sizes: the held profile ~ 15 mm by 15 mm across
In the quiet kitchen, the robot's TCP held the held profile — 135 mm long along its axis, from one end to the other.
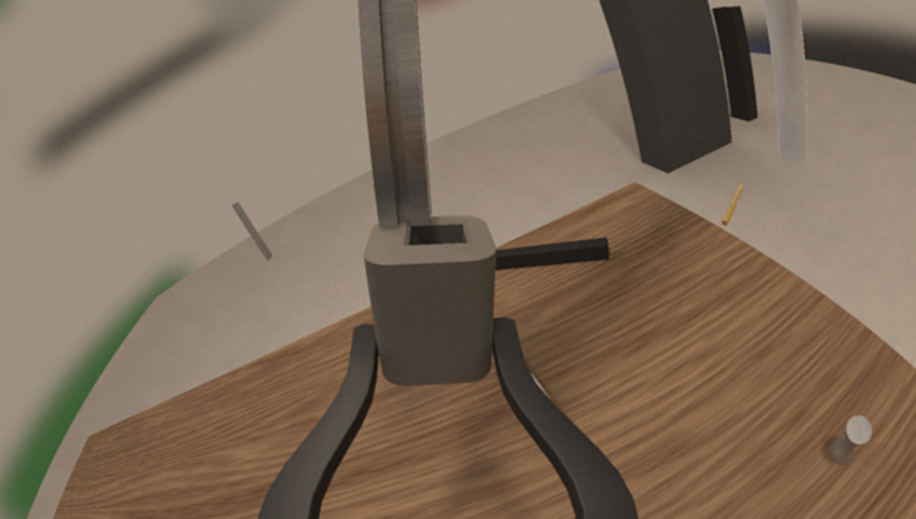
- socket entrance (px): (437, 231)
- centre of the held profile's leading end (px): (407, 218)
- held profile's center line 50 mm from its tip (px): (392, 52)
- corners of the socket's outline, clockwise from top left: (410, 222), (462, 220), (467, 241), (408, 243)
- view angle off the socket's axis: 68 deg
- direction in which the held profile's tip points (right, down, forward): [0.06, 0.91, 0.40]
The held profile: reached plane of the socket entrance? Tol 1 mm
yes
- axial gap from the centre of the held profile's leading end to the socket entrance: 0.8 mm
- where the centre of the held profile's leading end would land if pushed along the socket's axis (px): (407, 220)
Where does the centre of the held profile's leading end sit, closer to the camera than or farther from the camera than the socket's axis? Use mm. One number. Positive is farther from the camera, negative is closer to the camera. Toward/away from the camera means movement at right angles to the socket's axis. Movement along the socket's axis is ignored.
10.2
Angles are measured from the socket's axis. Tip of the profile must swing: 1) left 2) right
1
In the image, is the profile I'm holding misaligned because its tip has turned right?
Yes
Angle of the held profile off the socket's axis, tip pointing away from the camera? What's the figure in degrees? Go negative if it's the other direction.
-3
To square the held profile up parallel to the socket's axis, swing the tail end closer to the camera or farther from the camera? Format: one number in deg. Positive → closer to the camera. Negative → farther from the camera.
3
